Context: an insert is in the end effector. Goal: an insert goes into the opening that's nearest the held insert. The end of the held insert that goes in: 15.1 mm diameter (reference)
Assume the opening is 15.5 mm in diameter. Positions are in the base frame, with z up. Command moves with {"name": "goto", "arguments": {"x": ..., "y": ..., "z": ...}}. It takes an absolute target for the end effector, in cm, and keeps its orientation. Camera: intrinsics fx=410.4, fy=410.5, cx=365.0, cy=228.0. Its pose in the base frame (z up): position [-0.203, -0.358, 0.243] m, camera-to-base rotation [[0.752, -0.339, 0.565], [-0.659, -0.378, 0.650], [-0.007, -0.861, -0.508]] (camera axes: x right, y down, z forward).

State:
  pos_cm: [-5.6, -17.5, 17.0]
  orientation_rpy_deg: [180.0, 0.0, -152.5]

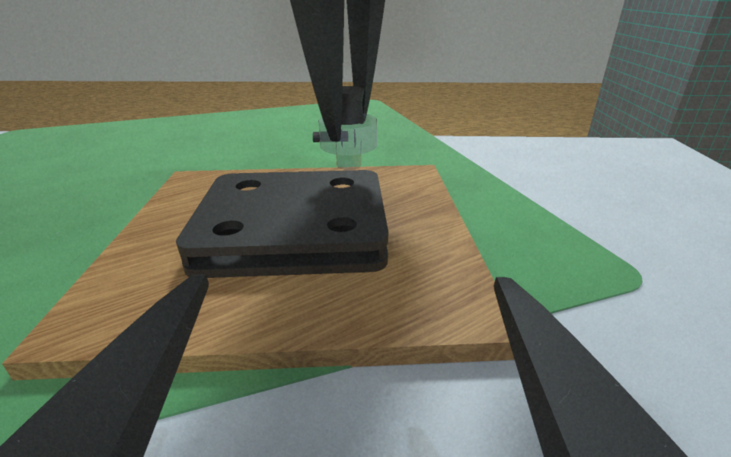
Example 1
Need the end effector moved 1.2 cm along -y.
{"name": "goto", "arguments": {"x": -5.6, "y": -18.7, "z": 17.0}}
